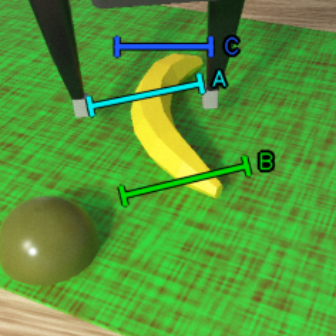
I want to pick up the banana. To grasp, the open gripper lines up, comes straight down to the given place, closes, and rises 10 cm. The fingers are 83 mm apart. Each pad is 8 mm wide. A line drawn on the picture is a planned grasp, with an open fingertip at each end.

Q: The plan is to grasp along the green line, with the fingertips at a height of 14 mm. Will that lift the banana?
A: No
